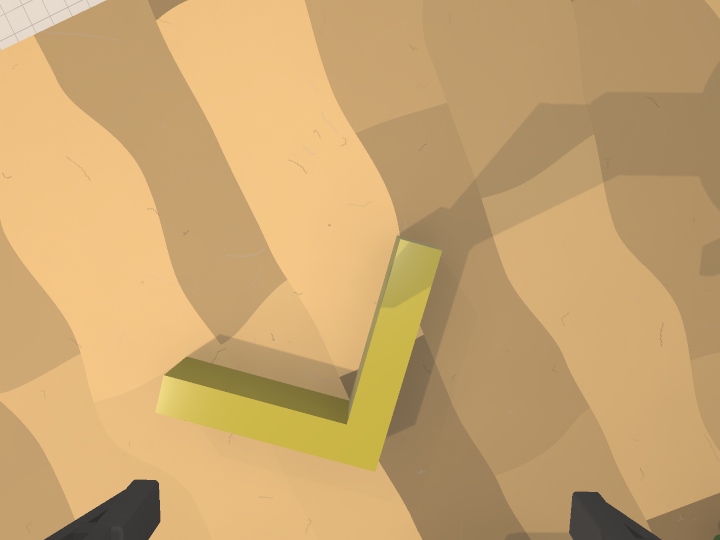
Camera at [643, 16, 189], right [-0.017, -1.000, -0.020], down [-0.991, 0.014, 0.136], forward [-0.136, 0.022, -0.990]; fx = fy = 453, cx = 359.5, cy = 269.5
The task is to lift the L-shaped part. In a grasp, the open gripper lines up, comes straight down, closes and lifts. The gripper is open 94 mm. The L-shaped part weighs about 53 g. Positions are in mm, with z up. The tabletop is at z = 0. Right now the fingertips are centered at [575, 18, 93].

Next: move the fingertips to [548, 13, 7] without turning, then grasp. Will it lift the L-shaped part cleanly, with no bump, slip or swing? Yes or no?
No

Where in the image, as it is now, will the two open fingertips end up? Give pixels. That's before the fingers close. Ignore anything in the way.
[269, 429] and [489, 434]

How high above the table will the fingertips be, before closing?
7 mm

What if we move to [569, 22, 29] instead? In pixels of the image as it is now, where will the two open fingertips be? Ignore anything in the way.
[230, 406] and [482, 412]

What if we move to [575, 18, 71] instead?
[197, 449] and [533, 457]

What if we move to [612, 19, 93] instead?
[144, 348] and [573, 357]

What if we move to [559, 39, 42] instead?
[173, 447] and [442, 454]

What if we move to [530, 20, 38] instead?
[232, 517] and [490, 525]
